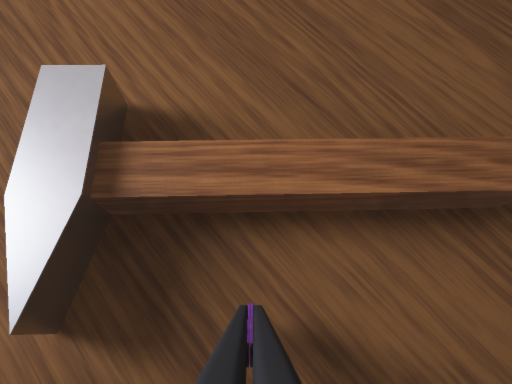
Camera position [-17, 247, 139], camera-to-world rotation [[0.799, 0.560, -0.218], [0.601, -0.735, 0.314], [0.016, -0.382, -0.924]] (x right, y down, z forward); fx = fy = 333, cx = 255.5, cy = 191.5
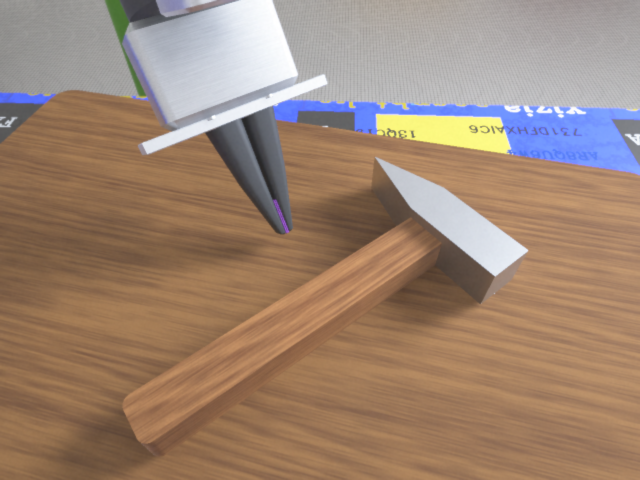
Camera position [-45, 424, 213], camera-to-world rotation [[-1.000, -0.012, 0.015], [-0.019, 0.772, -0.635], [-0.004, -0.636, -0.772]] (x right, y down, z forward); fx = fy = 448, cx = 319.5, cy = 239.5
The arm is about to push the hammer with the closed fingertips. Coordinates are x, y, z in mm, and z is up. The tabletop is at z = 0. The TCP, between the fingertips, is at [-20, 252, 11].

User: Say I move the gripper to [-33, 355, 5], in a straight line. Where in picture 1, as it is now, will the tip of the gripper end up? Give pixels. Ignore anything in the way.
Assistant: [359, 115]

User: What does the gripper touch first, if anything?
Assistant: The hammer

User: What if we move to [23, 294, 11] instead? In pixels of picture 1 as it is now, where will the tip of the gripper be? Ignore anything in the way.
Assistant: [409, 290]

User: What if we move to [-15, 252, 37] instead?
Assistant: [263, 320]

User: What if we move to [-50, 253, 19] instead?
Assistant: [184, 256]

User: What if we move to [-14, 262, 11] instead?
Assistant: [278, 300]
